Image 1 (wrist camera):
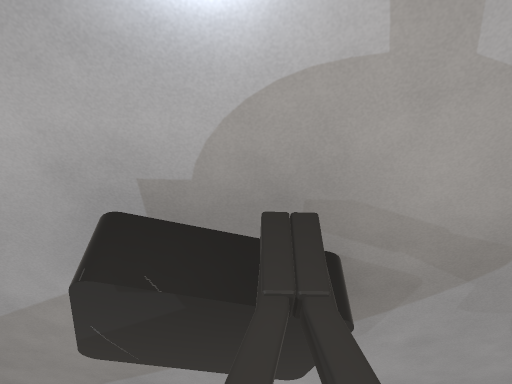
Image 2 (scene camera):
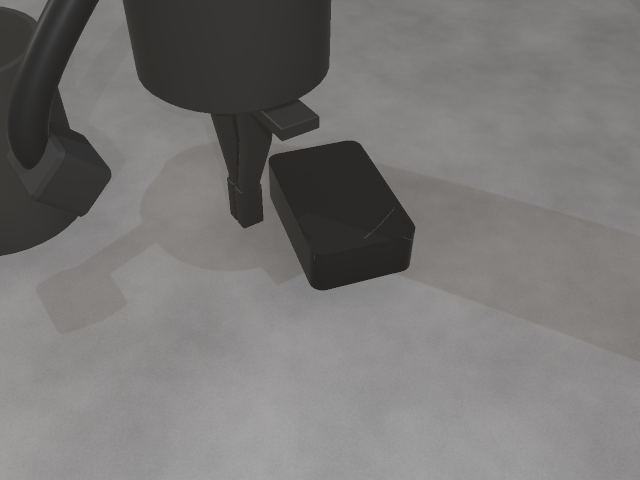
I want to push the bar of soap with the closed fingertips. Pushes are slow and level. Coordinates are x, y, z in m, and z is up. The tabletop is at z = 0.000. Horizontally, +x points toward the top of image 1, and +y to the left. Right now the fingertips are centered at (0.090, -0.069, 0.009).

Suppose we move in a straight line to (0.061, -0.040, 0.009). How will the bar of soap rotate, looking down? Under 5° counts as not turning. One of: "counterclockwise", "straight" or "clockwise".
counterclockwise

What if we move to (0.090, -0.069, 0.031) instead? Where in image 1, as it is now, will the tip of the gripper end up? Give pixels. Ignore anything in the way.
(293, 298)

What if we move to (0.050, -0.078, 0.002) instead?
(304, 281)

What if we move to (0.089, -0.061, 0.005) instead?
(258, 216)
